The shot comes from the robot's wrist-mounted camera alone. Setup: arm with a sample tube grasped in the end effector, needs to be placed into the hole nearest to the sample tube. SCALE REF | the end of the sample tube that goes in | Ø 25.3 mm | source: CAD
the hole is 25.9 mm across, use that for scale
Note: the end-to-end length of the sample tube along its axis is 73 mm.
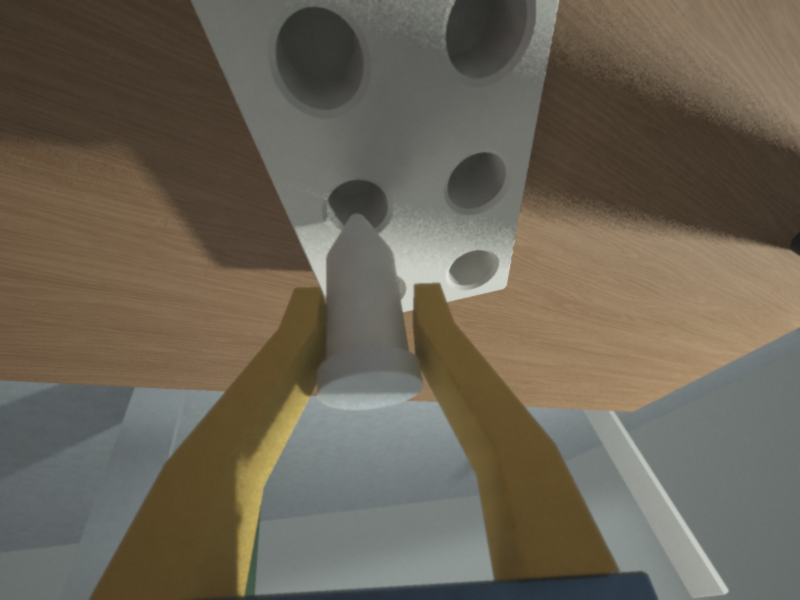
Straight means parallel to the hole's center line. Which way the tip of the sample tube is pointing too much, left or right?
It points too much to the right.

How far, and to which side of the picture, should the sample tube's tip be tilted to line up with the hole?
4° to the left

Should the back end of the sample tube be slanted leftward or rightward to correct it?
It should be slanted rightward.

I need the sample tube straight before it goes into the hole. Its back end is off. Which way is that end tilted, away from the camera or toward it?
Away from the camera.

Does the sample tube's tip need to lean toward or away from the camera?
It needs to lean away from the camera.

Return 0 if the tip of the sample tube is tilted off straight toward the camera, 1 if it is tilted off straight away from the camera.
0

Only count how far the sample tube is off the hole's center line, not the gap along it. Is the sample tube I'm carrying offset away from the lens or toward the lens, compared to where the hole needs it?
It's offset away from the lens.

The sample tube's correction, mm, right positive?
1.2 mm

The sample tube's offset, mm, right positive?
-1.2 mm
